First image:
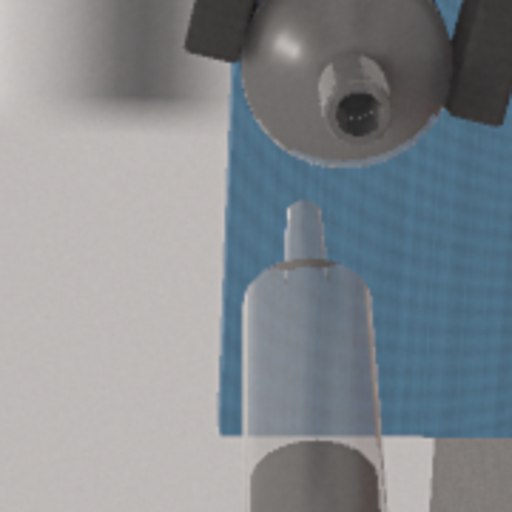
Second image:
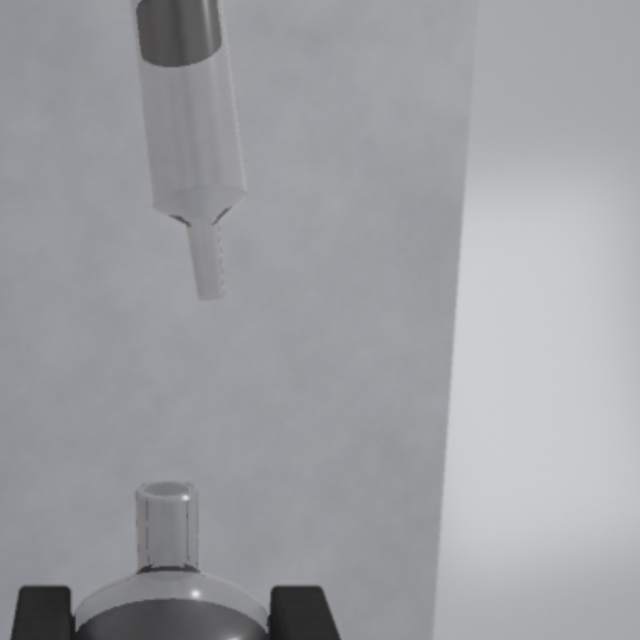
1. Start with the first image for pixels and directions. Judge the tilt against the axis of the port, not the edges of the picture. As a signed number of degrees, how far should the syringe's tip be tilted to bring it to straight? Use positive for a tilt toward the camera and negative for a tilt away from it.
-20°
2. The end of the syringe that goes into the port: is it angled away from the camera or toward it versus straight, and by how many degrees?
Toward the camera, 20°
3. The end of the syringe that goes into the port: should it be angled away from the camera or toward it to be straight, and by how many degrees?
Away from the camera, 20°
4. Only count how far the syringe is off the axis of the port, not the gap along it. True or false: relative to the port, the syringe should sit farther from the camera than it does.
False
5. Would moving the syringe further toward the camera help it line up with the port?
Yes
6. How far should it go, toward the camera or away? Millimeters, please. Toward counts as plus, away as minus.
+1 mm
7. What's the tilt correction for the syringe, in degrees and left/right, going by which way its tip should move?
5° left
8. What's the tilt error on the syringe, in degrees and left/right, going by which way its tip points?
5° right
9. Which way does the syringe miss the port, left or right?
left
